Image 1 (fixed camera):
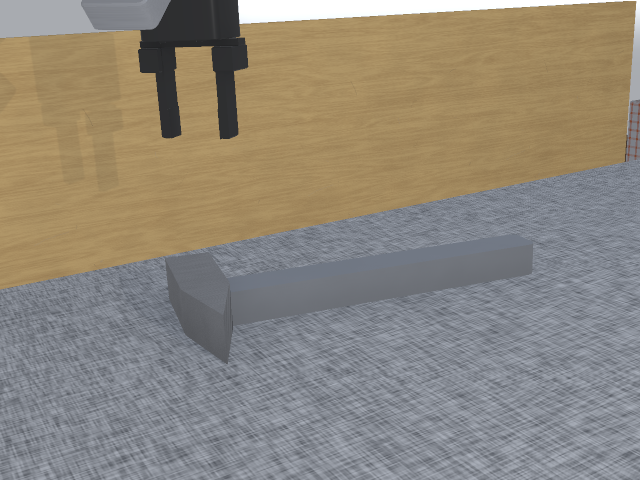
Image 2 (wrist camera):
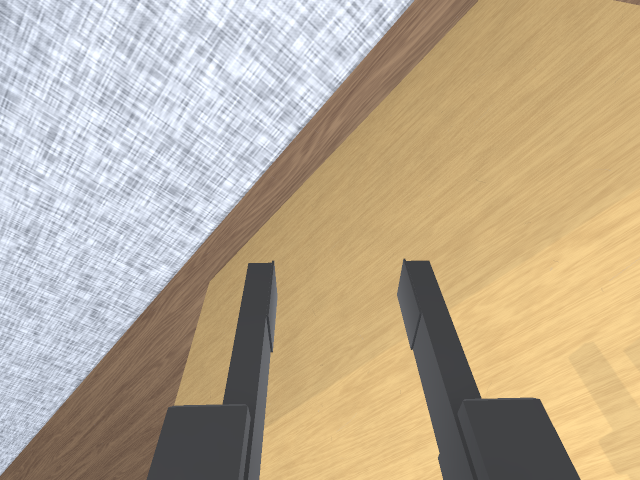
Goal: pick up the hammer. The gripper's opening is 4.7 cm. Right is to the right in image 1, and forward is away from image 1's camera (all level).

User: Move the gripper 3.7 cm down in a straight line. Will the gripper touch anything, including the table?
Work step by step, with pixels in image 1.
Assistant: Path of the gripper's tip: (200, 137) to (204, 177)
Height above the table: 9.3 cm to 5.6 cm
Nothing is in the way.
Answer: No.
